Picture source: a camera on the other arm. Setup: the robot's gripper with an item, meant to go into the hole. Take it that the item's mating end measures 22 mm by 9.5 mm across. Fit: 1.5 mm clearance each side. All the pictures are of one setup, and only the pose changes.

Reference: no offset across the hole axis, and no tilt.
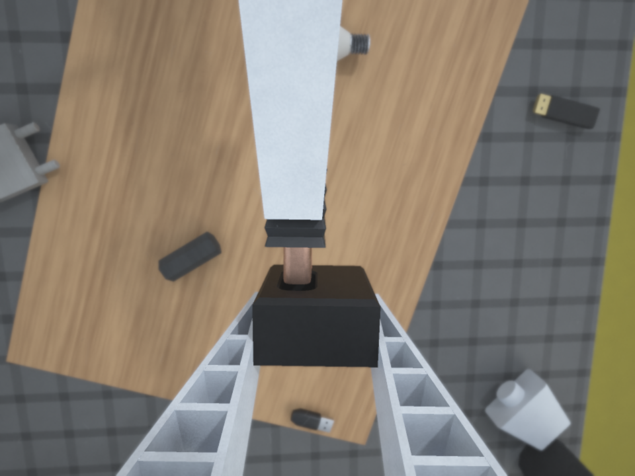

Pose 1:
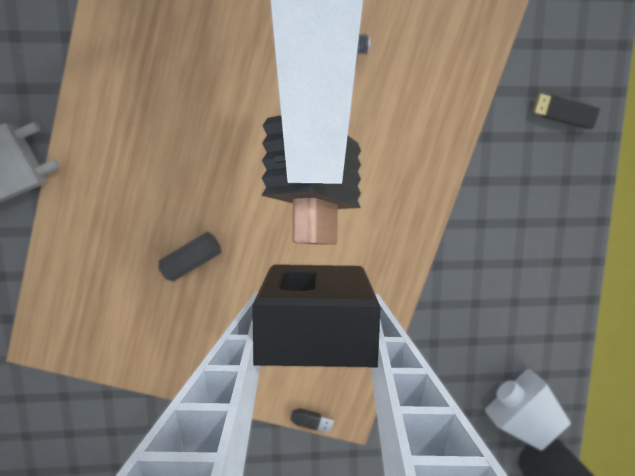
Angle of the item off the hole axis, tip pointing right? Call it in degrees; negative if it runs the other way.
0

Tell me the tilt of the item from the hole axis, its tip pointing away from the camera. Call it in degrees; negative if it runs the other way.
-13

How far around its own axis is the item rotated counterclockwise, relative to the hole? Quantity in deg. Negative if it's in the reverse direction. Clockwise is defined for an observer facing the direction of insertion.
-27

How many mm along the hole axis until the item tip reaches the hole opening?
13.1 mm

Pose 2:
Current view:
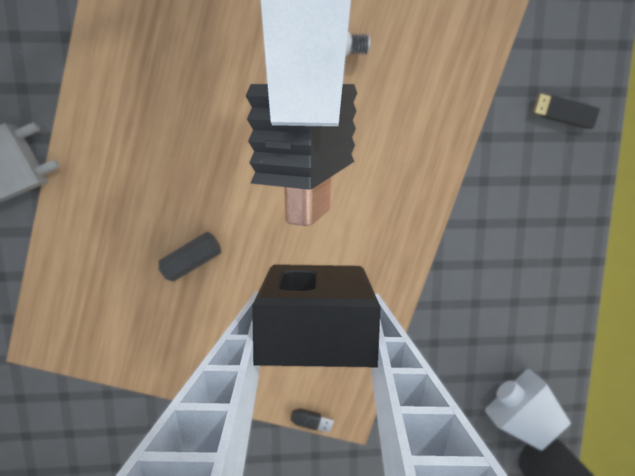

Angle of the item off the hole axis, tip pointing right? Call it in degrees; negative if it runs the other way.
1

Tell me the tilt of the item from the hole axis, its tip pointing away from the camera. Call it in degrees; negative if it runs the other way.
11

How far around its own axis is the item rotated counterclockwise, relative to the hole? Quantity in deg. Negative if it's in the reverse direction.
-20

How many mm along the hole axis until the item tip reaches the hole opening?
24.5 mm

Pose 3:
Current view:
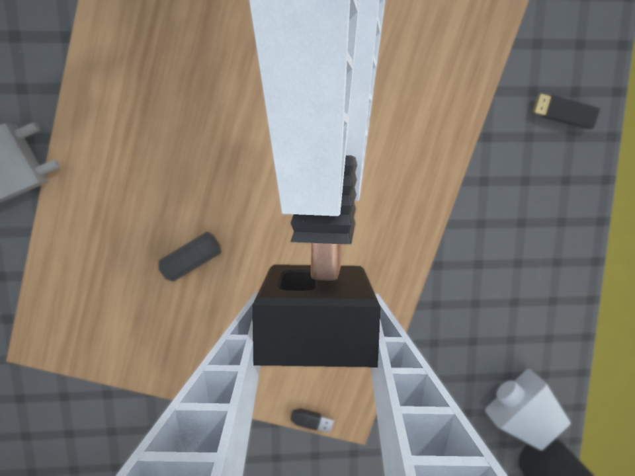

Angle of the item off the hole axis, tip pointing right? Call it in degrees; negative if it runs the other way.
0

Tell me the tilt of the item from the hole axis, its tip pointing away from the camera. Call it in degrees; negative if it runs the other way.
0

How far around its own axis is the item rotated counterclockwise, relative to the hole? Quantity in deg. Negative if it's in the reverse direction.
-7

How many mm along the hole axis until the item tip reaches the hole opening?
2.9 mm

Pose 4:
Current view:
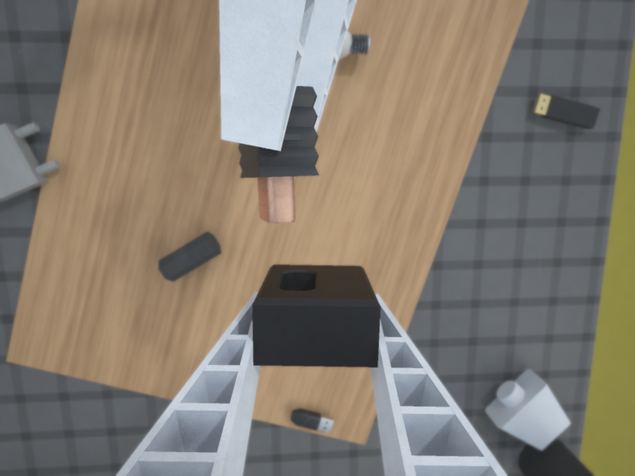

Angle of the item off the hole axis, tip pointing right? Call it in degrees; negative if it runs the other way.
2

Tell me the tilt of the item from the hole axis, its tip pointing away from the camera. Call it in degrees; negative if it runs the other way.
-2

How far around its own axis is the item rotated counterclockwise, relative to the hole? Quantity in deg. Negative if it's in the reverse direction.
18

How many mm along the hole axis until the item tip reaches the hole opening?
21.8 mm
